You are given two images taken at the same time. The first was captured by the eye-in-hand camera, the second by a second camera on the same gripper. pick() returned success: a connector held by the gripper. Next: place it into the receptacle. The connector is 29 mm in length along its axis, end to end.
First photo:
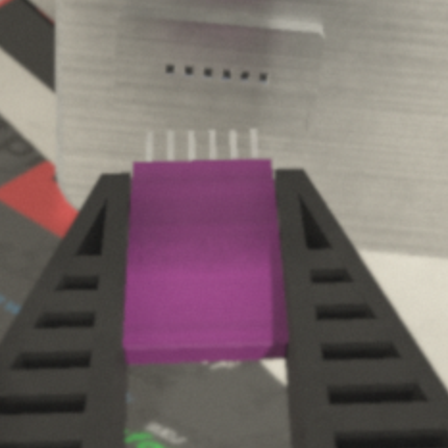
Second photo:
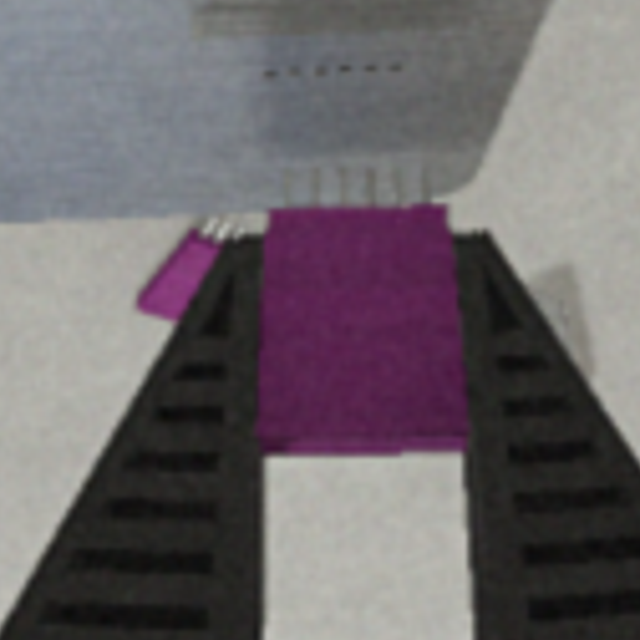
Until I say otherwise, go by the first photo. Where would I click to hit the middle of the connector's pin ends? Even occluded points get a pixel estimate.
(201, 132)
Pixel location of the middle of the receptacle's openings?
(216, 73)
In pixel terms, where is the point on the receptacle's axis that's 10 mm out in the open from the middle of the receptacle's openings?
(212, 110)
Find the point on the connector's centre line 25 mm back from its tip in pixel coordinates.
(205, 316)
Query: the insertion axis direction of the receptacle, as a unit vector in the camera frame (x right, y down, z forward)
[0.04, -0.42, 0.91]
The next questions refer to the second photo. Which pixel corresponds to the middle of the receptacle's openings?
(332, 71)
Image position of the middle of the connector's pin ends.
(356, 170)
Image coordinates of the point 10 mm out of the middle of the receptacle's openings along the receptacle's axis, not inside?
(341, 162)
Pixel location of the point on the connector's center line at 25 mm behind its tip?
(362, 402)
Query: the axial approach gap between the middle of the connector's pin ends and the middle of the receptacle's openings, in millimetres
11.8 mm
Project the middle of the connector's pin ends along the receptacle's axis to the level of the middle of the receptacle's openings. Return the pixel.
(345, 60)
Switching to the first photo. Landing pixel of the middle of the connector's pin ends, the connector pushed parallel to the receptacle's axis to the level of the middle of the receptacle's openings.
(207, 87)
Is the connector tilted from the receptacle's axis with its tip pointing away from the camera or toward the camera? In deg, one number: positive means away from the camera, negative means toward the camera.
-18
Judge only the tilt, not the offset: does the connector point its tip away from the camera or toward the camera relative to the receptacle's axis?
toward
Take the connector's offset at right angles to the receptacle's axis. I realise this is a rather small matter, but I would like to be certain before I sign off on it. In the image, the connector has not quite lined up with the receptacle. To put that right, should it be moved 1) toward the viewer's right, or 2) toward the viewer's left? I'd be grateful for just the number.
1
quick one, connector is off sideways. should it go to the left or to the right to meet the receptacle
to the right
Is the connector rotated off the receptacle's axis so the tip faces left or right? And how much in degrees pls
left, 6°
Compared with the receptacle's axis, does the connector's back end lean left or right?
right
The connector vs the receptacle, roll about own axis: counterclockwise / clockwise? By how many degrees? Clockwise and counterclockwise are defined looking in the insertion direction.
counterclockwise, 4°
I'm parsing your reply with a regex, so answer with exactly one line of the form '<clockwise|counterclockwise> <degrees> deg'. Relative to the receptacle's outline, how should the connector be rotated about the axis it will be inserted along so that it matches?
clockwise 4 deg
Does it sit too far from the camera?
Yes.
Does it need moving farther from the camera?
No.
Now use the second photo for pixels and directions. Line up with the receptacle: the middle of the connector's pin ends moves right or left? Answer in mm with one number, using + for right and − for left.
-1.3
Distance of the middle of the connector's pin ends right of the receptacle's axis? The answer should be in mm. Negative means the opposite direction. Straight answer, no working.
1.3
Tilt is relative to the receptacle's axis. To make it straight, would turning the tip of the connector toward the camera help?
Yes
